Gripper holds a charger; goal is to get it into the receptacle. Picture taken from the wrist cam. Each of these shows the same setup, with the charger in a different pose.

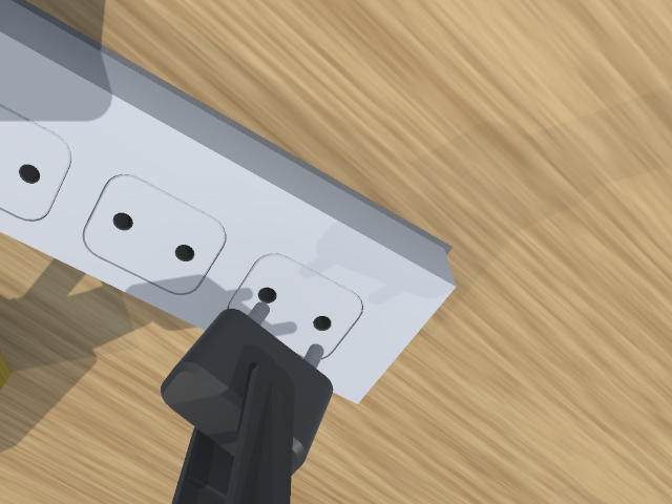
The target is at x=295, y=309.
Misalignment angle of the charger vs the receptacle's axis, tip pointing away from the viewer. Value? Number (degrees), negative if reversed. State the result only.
4
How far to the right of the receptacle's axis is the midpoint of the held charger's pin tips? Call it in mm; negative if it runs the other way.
-0.9
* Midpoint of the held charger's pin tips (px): x=290, y=328
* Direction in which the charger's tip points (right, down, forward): [0.24, -0.38, 0.89]

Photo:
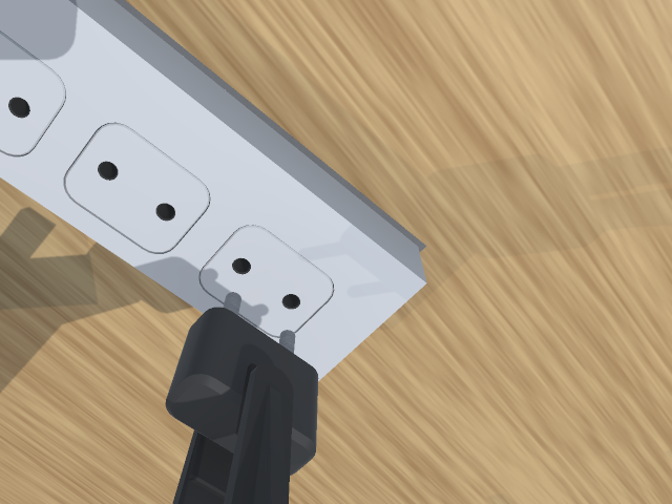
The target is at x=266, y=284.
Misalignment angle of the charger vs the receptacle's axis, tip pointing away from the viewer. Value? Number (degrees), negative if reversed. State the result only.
0
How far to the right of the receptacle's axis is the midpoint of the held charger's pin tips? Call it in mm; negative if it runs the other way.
0.0
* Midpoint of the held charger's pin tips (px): x=261, y=316
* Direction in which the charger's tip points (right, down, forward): [0.01, -0.48, 0.88]

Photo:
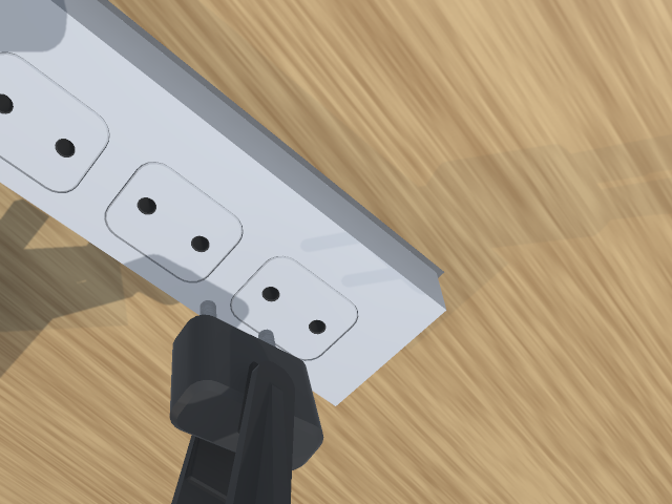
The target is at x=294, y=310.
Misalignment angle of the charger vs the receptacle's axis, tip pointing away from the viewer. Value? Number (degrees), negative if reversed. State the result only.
3
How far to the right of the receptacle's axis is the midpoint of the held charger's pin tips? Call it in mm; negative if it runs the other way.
-16.2
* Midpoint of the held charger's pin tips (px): x=237, y=320
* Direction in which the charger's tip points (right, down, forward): [-0.18, -0.46, 0.87]

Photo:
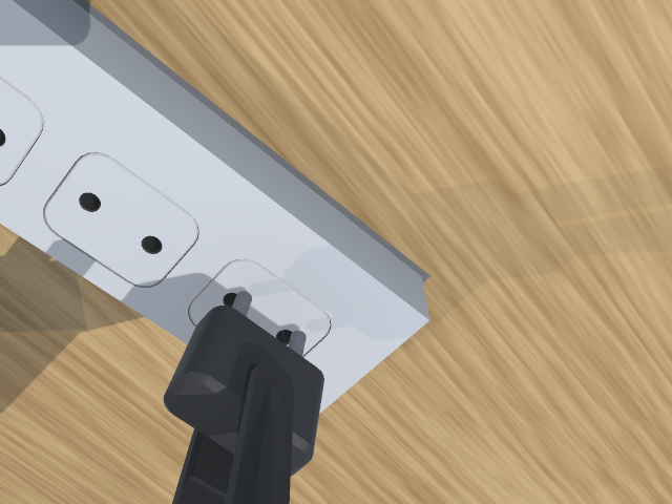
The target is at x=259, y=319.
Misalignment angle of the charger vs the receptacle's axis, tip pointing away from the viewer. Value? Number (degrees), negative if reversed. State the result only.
0
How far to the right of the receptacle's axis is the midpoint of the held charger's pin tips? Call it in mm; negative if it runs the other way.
3.3
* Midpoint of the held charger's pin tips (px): x=272, y=316
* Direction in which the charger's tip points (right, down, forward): [0.09, -0.48, 0.87]

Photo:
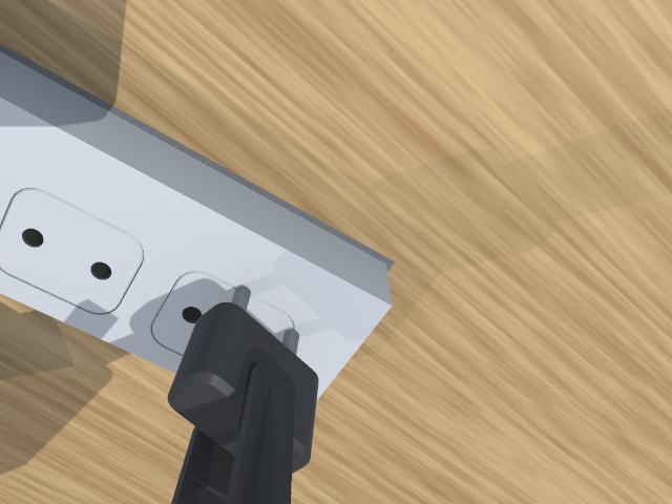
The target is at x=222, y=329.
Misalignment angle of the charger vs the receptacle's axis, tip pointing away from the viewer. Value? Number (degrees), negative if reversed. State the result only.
-3
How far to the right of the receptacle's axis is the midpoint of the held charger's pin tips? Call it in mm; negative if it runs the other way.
11.4
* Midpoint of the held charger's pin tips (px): x=267, y=313
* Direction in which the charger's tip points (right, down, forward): [0.06, -0.51, 0.86]
